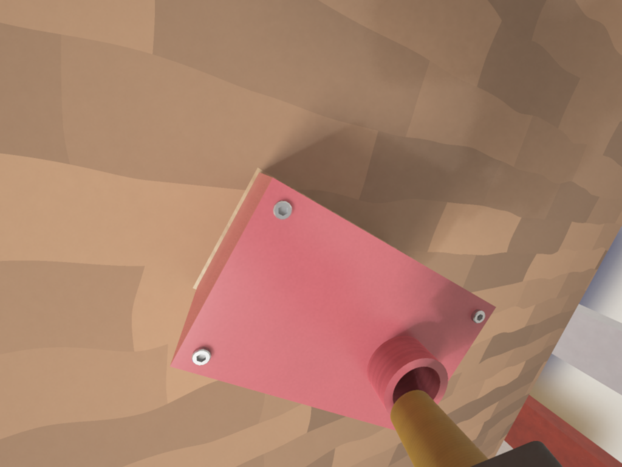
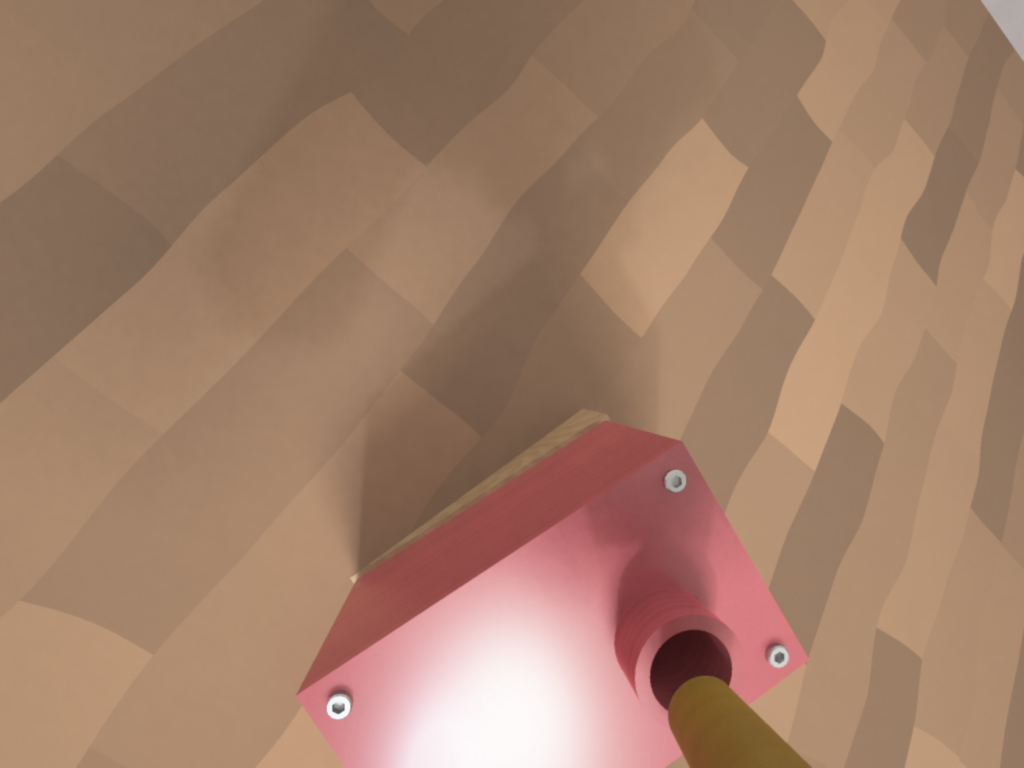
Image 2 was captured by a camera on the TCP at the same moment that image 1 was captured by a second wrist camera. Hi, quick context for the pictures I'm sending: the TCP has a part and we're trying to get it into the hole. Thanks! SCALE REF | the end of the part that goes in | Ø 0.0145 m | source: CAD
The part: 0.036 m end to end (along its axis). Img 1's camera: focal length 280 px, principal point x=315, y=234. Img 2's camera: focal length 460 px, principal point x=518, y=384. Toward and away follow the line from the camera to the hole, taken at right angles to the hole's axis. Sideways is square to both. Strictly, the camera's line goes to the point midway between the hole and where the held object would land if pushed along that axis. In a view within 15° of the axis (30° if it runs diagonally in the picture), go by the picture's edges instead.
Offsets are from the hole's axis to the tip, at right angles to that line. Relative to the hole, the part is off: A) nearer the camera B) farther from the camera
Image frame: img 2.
B
